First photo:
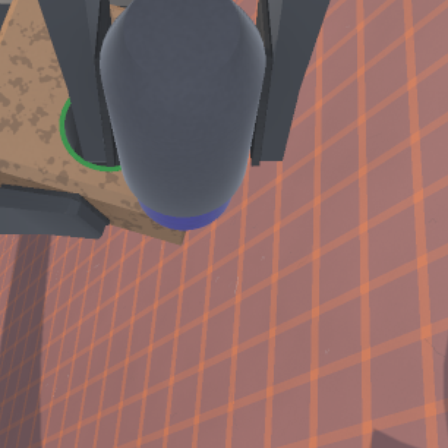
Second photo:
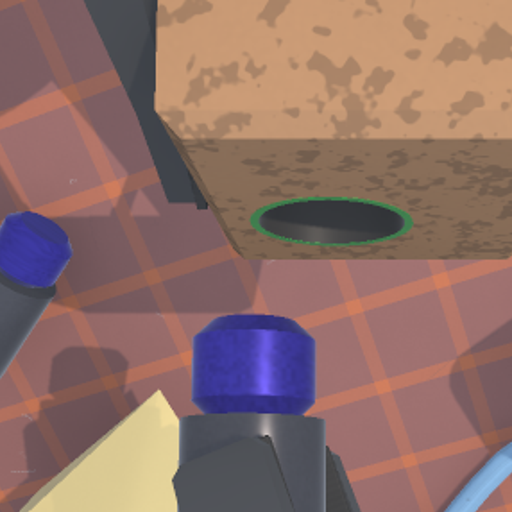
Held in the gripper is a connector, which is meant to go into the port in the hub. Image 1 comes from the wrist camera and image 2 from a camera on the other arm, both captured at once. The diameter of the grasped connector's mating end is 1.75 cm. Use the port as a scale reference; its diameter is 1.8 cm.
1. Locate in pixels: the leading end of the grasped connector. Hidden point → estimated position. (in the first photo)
(184, 188)
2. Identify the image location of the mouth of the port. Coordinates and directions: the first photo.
(110, 123)
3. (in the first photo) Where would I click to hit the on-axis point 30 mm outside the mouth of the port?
(92, 38)
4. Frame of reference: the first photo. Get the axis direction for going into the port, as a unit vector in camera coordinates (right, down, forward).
[0.03, 0.21, 0.98]
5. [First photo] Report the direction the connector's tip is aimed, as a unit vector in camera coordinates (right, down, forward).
[0.04, 0.21, 0.98]
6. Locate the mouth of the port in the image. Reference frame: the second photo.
(331, 223)
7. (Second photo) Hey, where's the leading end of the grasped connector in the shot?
(255, 323)
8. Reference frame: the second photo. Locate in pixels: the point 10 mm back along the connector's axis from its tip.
(254, 392)
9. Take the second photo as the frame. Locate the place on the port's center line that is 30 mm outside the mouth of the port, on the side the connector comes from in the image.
(330, 466)
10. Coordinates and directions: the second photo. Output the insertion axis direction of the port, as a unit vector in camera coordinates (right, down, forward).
[0.00, -1.00, 0.09]
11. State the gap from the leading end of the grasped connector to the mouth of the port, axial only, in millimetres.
9 mm
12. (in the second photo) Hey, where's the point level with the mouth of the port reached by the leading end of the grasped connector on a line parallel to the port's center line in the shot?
(255, 262)
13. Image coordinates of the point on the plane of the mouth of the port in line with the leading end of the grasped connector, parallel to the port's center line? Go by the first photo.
(184, 205)
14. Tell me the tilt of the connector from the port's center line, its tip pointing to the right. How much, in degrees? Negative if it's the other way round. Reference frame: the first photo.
1
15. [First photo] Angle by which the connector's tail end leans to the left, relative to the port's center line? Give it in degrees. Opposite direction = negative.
1
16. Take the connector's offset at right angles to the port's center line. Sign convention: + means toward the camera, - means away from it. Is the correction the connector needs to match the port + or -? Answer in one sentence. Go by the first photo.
The correction is -.
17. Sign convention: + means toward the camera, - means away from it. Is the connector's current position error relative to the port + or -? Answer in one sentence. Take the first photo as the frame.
The error is +.
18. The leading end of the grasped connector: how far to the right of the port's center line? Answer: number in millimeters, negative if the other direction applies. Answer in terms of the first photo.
12
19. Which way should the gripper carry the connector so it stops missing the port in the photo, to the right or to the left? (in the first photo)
It should carry it to the left.
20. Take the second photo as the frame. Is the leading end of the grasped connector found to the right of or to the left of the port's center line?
left
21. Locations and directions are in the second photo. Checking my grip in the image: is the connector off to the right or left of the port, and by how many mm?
Left, 10 mm
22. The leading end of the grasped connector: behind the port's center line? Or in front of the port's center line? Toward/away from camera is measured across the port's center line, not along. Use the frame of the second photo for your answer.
behind
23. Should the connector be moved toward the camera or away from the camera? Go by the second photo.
toward the camera
